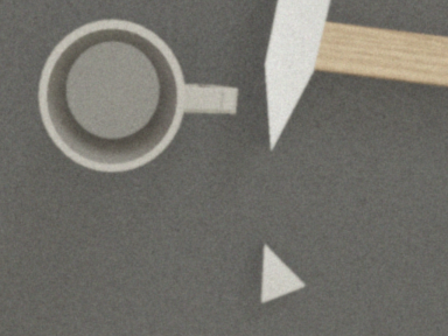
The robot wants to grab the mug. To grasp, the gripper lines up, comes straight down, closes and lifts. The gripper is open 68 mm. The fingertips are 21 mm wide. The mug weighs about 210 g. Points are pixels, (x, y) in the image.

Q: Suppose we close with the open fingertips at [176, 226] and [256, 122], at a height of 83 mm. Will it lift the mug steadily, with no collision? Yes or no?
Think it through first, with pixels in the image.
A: Way in: clear.
Between the pads: nothing. They close 3 mm to the side of it.
Answer: No
